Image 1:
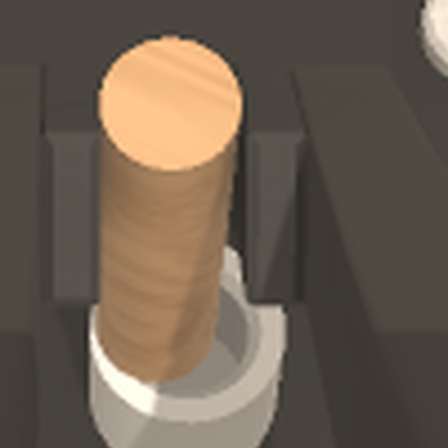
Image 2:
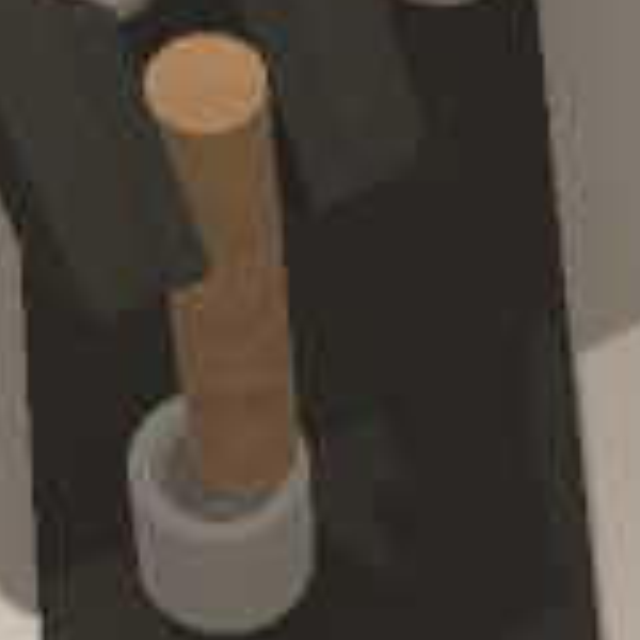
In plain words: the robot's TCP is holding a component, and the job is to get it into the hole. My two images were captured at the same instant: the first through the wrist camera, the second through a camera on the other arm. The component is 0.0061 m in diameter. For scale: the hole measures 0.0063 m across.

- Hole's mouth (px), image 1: (187, 329)
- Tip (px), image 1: (155, 325)
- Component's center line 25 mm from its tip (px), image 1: (167, 143)
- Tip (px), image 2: (244, 449)
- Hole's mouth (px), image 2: (218, 463)
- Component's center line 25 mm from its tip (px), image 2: (212, 146)
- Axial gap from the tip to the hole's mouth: 0.3 mm
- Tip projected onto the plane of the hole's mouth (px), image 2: (244, 452)
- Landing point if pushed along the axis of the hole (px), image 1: (155, 327)
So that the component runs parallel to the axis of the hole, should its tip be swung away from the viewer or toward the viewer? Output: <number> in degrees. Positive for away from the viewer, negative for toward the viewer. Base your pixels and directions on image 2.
2
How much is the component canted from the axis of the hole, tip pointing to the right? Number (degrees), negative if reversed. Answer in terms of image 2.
1
